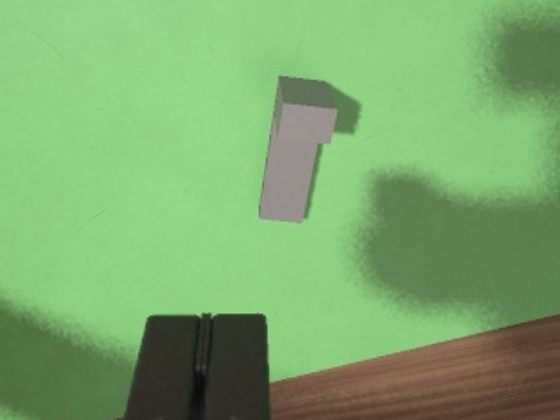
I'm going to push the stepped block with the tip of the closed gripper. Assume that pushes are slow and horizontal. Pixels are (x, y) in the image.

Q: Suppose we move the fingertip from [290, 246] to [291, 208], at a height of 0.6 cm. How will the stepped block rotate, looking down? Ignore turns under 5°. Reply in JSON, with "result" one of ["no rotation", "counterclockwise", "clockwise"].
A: {"result": "no rotation"}
